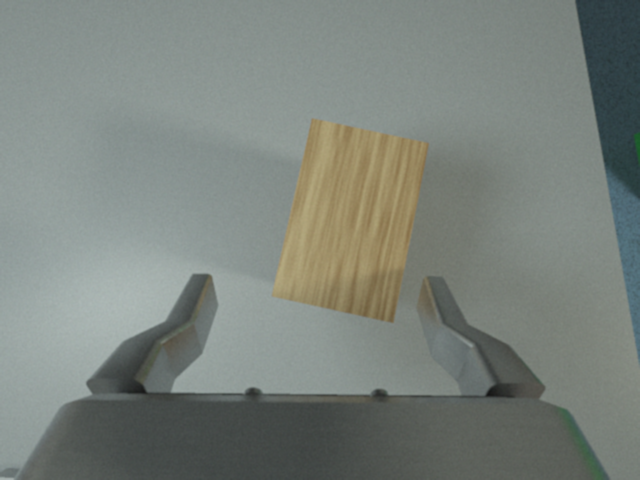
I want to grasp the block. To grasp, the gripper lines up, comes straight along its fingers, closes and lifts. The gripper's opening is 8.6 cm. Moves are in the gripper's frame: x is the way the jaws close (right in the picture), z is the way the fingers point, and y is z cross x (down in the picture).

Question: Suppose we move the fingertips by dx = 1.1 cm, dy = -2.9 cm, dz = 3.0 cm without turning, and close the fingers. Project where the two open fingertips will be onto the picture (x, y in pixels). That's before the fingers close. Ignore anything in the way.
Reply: [247, 196] and [440, 198]

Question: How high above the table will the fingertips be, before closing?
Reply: 7.8 cm

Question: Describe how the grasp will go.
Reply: It's held firmly, and lifts cleanly.

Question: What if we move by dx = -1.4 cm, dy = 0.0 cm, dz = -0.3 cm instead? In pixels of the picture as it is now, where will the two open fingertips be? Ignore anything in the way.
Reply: [179, 296] and [386, 298]

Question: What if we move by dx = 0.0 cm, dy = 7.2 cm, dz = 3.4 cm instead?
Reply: [247, 338] and [386, 339]
